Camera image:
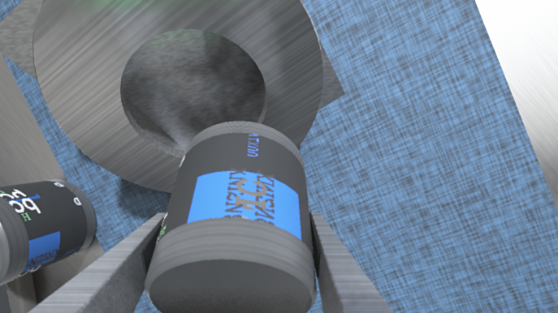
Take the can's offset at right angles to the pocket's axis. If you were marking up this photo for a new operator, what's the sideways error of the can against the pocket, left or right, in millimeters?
Right, 18 mm
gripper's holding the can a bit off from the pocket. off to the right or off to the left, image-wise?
to the right
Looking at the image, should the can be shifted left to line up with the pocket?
Yes
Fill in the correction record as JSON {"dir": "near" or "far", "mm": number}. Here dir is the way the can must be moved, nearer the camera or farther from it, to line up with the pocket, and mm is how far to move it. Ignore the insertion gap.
{"dir": "near", "mm": 28}
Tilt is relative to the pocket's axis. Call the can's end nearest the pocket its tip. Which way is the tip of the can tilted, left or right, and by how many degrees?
Right, 10 degrees
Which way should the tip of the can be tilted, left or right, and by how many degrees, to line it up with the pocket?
Left, 10 degrees
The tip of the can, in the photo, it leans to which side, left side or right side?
right
